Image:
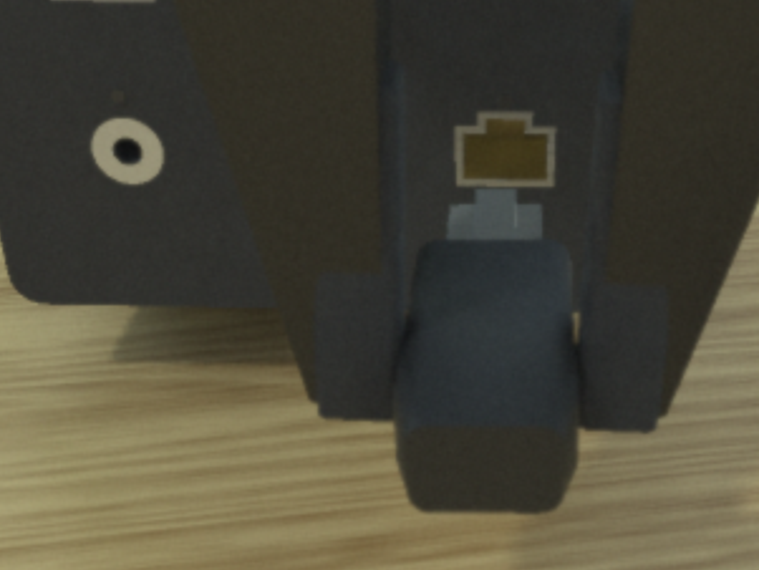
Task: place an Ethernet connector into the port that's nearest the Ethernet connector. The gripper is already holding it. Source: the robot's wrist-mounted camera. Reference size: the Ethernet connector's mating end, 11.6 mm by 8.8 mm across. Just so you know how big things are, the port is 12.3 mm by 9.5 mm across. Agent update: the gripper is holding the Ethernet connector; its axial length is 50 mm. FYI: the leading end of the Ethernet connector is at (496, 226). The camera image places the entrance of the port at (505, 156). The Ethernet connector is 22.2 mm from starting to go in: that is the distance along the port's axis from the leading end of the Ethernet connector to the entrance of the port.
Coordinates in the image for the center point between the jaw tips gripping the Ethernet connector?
(488, 406)

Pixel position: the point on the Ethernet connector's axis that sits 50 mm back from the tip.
(484, 469)

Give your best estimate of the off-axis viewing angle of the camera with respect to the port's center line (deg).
23.6°

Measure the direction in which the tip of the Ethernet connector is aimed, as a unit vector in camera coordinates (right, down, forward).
[0.02, -0.51, 0.86]

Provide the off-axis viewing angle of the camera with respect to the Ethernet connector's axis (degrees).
26.9°
